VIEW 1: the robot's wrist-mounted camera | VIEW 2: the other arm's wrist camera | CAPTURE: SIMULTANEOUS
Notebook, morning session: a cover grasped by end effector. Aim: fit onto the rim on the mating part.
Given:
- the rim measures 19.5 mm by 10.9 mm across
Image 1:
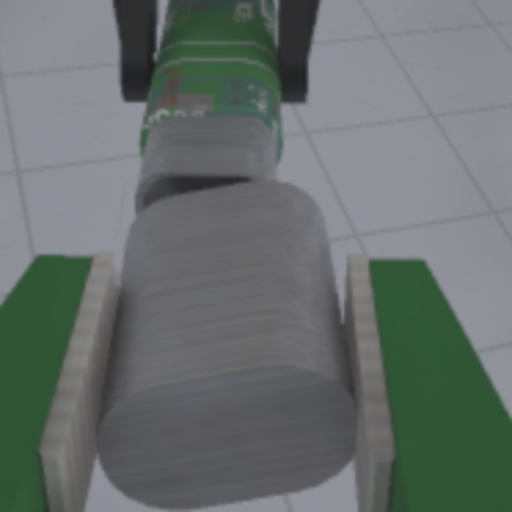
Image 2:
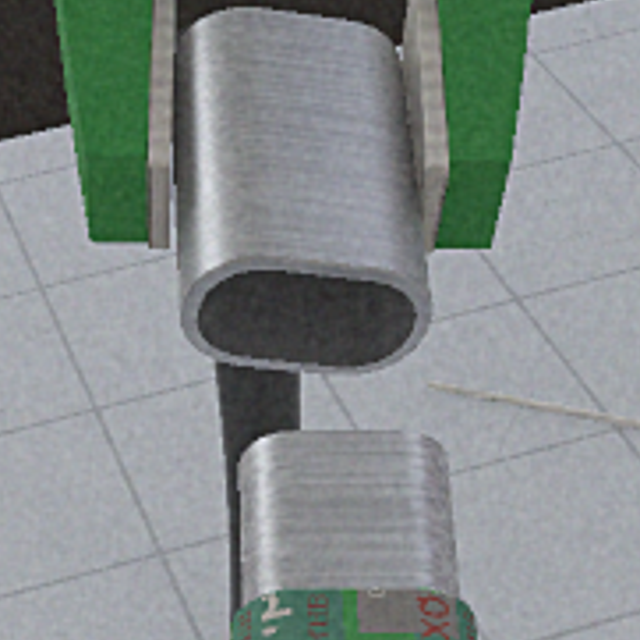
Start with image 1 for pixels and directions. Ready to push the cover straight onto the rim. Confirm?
Not yet. Turn the cover 11 deg clockwise, as seen from its tail end. Shift the cover 2.9 mm left and 4.0 mm away from the camera. Then guide it straight on.
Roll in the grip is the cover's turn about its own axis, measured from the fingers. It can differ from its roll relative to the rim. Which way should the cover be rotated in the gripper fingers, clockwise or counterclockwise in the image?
Clockwise
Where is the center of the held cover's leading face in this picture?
[227, 242]
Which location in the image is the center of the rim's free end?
[206, 206]
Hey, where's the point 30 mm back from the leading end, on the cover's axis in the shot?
[228, 420]
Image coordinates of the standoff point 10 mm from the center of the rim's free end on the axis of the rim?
[203, 248]
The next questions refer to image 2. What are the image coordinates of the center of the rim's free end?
[342, 466]
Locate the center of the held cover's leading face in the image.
[306, 320]
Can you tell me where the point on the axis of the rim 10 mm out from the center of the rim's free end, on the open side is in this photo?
[338, 381]
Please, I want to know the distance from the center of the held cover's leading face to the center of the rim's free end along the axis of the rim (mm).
14.3 mm
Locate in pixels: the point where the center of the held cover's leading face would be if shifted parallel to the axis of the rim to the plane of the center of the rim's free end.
[312, 442]
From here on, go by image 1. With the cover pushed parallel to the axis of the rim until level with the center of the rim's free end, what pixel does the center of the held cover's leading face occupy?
[229, 182]
